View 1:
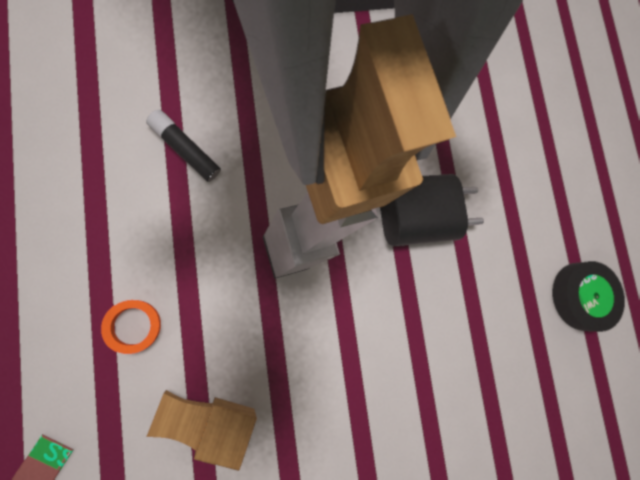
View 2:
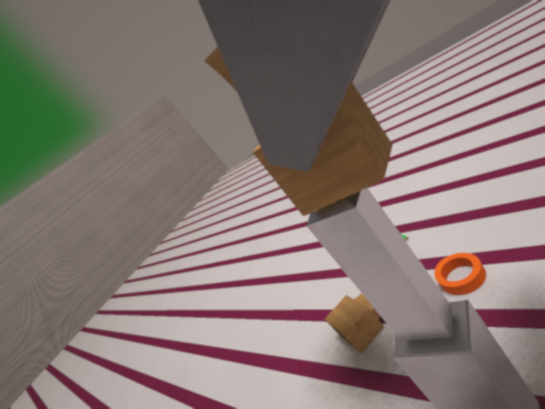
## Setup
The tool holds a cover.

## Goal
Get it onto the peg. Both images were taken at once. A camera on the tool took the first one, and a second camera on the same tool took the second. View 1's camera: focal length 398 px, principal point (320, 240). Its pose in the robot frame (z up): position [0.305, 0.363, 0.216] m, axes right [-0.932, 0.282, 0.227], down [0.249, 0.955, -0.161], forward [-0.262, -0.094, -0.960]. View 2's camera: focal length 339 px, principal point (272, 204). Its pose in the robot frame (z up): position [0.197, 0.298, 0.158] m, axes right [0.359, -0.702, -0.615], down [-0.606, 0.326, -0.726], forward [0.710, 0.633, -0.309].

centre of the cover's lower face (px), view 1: (339, 170)
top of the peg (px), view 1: (353, 192)
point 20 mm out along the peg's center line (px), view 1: (382, 165)
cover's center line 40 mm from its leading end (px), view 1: (398, 94)
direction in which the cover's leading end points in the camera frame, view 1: [-0.18, 0.12, 0.98]
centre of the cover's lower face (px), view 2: (347, 180)
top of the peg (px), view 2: (330, 198)
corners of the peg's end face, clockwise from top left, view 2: (316, 198), (351, 183), (346, 199), (309, 213)
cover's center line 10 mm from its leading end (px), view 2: (325, 149)
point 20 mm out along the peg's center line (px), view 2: (284, 139)
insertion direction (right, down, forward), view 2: [0.61, 0.73, 0.31]
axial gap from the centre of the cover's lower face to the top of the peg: 2 mm
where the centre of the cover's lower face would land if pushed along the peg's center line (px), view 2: (351, 185)
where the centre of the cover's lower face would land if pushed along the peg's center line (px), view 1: (337, 172)
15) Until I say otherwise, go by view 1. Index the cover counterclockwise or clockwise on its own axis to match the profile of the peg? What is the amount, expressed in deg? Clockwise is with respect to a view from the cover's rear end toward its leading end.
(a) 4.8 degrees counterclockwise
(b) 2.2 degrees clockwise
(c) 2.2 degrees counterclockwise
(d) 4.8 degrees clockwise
b
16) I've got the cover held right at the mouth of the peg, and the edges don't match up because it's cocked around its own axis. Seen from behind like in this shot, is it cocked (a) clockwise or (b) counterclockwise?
b
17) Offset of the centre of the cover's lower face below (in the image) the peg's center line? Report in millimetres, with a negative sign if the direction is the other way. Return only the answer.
-5
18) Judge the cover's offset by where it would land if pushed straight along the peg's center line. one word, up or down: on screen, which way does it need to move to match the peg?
down
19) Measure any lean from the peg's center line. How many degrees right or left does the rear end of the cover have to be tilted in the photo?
2.8° right.
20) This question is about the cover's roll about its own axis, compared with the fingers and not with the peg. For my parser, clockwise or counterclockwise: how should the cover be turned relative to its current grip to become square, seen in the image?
clockwise
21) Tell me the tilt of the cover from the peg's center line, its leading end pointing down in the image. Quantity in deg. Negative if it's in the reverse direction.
-2.4
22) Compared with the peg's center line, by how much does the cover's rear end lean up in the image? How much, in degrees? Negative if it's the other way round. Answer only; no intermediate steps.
-2.4
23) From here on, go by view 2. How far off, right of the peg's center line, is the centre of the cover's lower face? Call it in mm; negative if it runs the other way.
6
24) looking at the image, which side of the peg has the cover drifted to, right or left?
right
